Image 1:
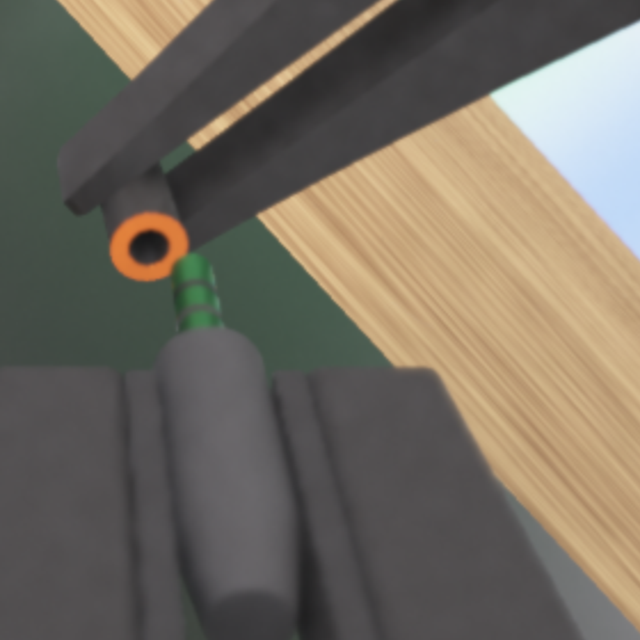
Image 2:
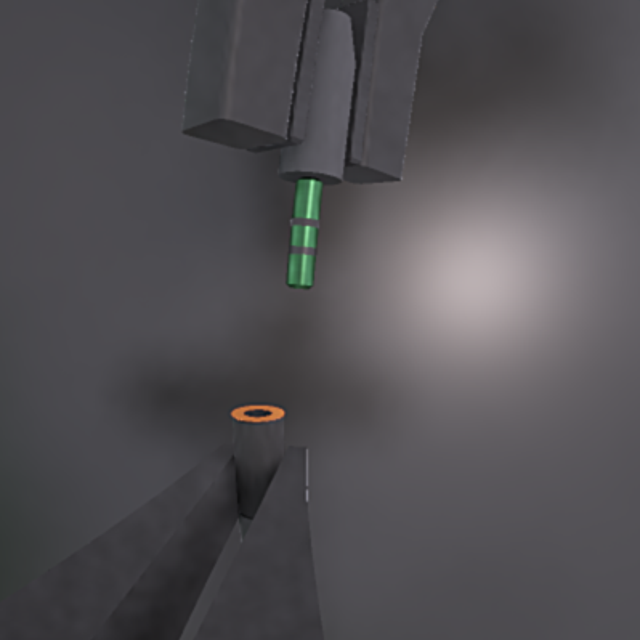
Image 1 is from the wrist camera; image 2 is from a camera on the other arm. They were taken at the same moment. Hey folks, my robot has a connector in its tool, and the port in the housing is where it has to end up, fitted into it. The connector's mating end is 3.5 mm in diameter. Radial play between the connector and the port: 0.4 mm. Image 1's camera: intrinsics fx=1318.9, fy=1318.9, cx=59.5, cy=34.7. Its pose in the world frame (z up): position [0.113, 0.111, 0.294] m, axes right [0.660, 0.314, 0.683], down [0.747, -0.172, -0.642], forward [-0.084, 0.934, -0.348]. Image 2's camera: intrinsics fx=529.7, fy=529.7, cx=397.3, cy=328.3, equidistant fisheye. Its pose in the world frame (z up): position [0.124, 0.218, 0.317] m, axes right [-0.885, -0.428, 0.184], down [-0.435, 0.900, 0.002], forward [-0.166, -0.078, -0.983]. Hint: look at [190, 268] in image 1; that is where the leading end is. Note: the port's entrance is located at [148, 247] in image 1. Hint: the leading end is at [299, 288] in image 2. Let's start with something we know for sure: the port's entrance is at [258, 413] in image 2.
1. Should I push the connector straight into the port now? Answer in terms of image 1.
No. Tilt the connector's rear end 4.9° right, pivoting on its leading end. Shift the connector 0.0030 m left and 0.0087 m away from the camera. Then slide it straight in.
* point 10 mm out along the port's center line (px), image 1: [165, 305]
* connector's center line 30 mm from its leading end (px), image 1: [234, 532]
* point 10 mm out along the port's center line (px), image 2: [256, 344]
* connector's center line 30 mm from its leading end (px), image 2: [324, 64]
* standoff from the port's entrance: 0.0183 m
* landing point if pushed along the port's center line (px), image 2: [299, 429]
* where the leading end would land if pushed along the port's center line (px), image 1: [156, 164]
